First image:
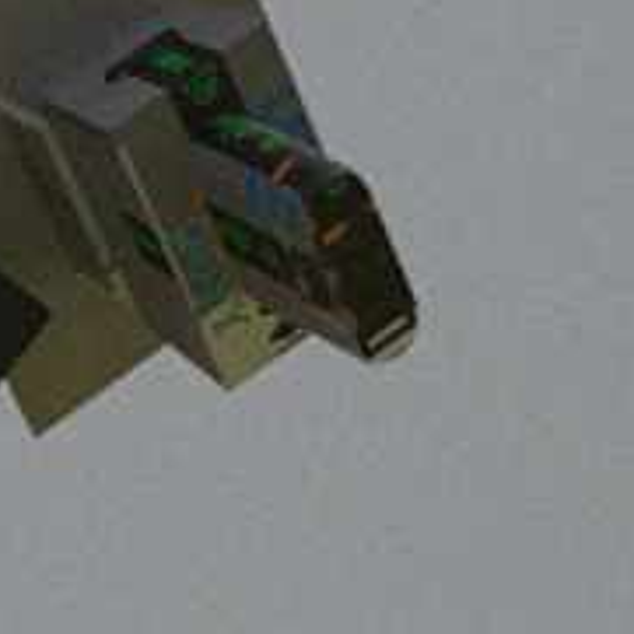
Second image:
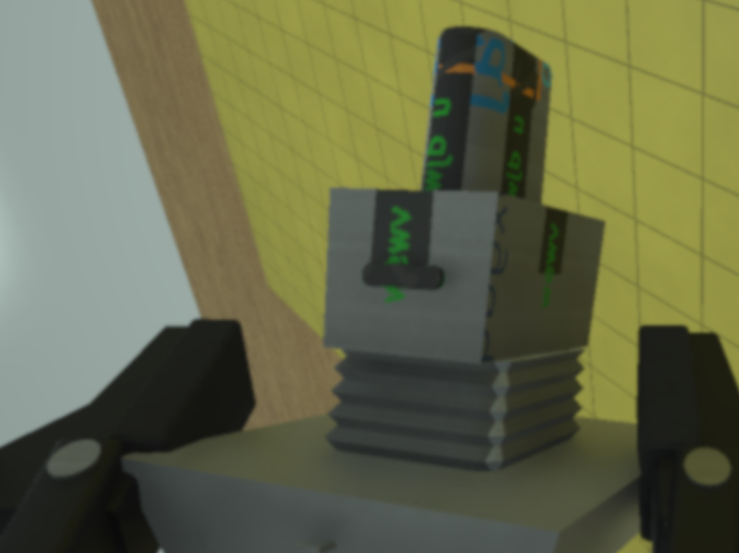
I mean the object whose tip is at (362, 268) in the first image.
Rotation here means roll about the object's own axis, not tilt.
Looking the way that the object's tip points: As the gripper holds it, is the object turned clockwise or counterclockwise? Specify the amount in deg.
Counterclockwise, 18.2 degrees
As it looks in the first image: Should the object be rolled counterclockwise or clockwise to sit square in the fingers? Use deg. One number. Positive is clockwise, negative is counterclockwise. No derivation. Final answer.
-18.2
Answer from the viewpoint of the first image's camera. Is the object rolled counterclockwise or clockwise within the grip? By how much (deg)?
Clockwise, 18.2 degrees
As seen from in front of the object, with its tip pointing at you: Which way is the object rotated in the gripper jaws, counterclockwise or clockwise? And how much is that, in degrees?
Clockwise, 18.2 degrees
